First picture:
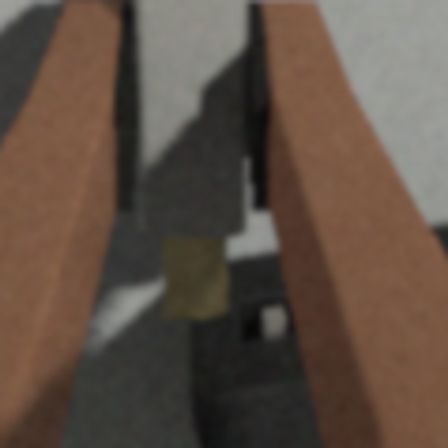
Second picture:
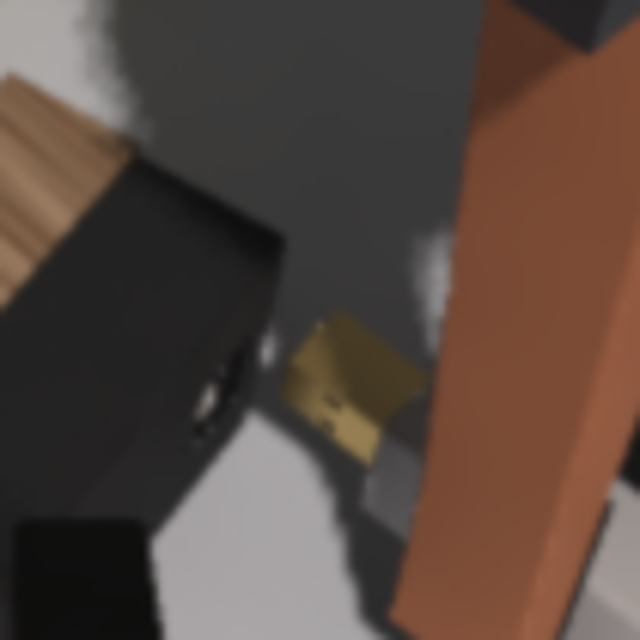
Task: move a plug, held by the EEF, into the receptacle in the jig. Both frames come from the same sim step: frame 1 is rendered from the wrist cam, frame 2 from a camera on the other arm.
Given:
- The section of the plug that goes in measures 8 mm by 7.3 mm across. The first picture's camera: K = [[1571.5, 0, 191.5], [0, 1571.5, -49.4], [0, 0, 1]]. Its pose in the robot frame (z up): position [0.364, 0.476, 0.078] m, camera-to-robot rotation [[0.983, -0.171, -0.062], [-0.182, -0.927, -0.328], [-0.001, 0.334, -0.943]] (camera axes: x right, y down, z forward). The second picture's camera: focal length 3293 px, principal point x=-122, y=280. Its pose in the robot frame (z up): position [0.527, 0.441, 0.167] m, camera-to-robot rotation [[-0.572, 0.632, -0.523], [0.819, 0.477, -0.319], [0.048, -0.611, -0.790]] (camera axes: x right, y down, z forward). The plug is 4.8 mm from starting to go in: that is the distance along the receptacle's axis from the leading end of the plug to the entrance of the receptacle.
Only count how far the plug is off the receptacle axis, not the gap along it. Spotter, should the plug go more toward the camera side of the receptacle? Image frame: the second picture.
Yes
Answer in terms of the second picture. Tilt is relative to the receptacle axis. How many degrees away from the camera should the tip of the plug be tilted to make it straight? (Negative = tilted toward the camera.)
-5.6°
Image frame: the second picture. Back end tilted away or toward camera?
toward
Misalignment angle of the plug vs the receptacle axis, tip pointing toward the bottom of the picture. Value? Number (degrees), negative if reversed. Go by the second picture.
-7.7
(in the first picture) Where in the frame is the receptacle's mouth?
x=273, y=317
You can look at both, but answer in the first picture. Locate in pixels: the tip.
x=196, y=301
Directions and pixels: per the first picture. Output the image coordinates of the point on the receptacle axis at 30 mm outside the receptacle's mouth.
x=228, y=87
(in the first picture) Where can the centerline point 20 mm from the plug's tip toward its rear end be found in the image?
x=193, y=145
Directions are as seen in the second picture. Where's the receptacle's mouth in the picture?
x=216, y=398
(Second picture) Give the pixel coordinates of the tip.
x=308, y=355
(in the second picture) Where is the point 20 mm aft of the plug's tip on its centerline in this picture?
x=475, y=483
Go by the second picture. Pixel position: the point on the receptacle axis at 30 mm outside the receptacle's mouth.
x=498, y=559
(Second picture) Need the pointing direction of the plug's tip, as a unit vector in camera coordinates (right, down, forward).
[-0.71, -0.57, 0.40]
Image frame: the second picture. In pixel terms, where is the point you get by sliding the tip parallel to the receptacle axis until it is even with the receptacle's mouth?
x=264, y=331
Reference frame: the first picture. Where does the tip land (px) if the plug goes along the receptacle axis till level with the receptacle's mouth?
x=203, y=336
